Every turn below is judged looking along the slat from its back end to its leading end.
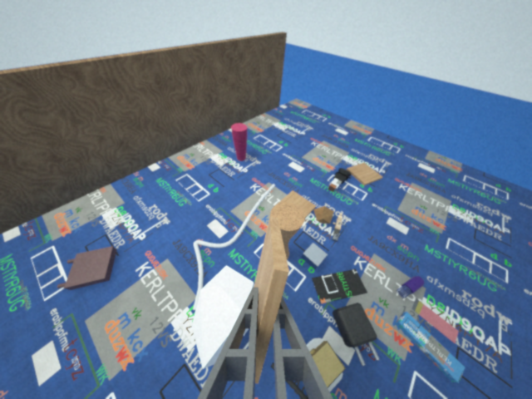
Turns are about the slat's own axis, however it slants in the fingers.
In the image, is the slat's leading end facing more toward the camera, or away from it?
Away
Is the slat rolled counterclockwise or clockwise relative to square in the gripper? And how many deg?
11.8 deg clockwise
